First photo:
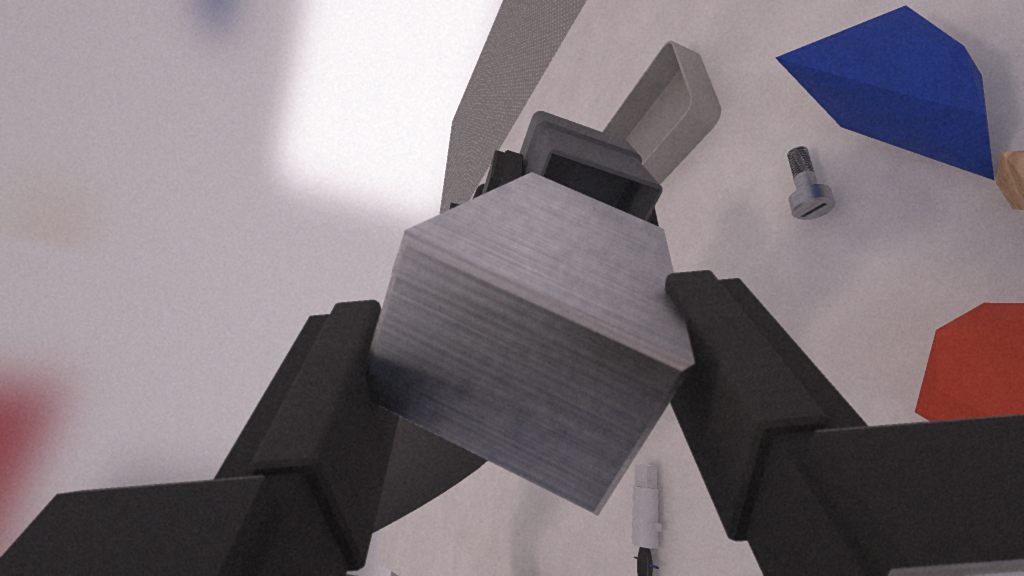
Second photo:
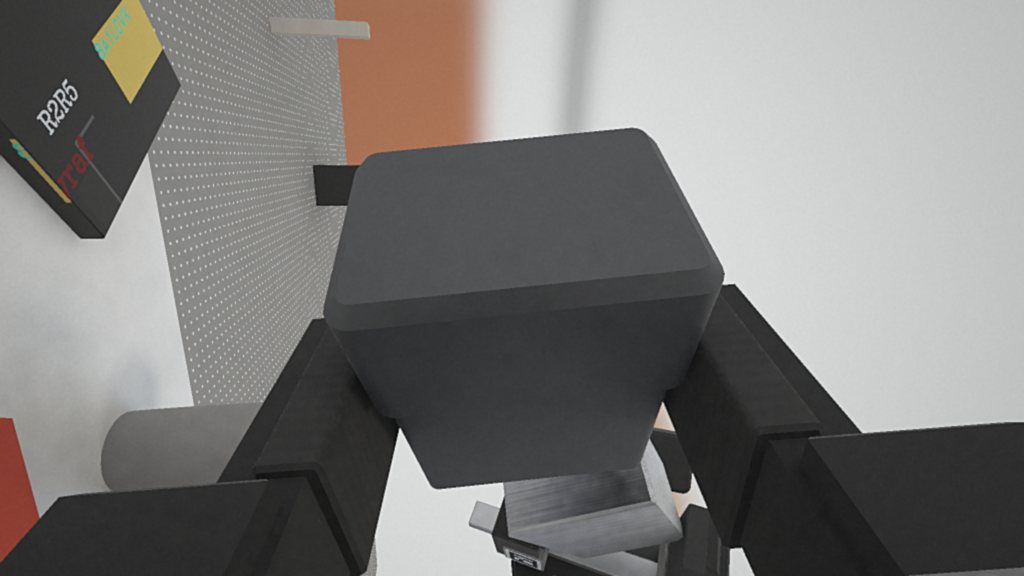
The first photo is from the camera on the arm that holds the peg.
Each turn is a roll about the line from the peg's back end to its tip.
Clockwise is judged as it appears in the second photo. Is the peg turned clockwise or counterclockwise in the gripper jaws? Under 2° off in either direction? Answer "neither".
Counterclockwise
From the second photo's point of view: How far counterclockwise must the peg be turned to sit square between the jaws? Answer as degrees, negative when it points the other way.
-26
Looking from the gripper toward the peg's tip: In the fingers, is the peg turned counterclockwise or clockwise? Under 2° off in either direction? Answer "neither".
Clockwise
